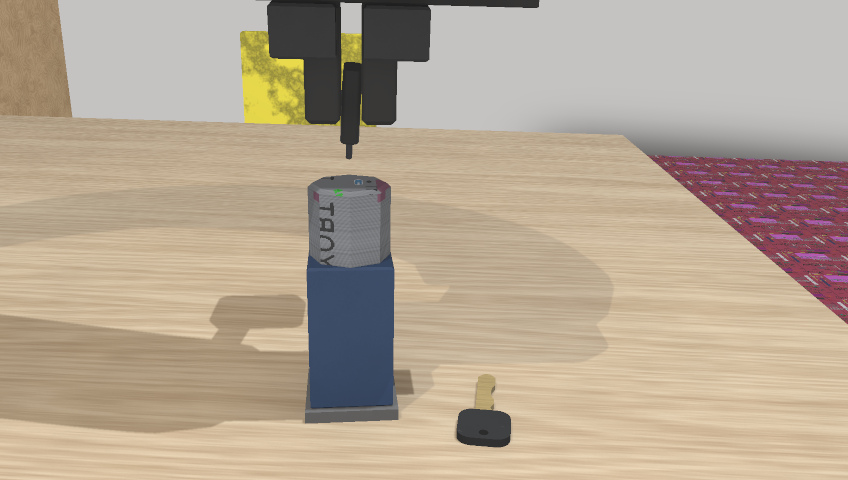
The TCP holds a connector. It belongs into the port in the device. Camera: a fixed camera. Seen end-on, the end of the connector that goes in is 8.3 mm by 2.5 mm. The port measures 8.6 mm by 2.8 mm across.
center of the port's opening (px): (358, 182)
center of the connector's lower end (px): (349, 155)
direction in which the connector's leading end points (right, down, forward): [-0.09, 0.86, 0.51]

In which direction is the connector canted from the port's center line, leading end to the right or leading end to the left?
left

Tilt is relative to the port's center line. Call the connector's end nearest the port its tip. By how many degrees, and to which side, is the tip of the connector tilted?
3° to the left

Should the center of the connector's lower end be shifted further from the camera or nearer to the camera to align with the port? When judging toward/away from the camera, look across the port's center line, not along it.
further

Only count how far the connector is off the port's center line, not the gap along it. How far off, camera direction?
3 mm too close to the camera.

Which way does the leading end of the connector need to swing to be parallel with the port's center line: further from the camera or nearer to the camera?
nearer

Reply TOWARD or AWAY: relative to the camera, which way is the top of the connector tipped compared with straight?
TOWARD

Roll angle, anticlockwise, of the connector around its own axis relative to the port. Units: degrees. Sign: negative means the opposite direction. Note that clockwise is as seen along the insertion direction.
-2
